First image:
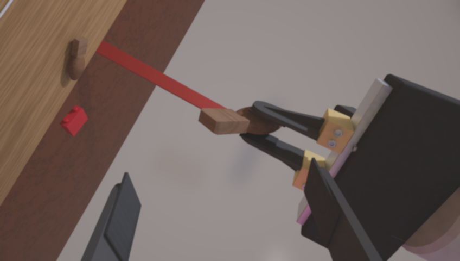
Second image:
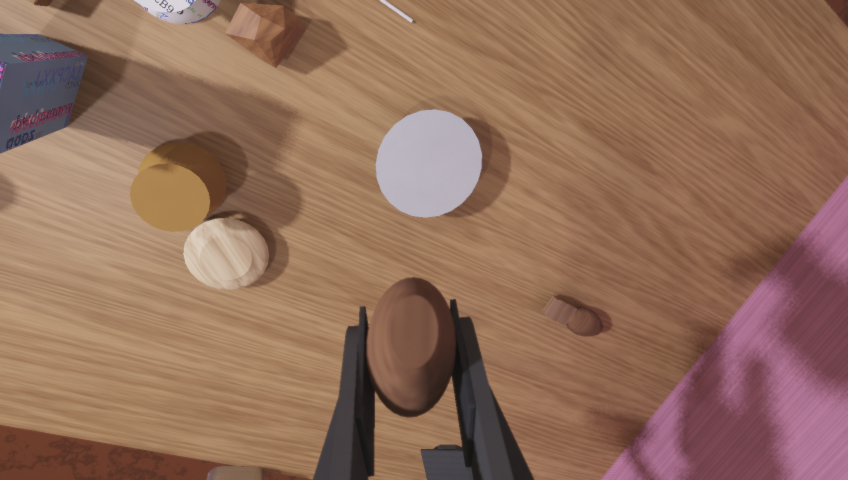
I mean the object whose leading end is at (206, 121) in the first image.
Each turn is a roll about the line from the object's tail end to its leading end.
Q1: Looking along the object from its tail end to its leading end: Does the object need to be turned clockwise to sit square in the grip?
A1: no
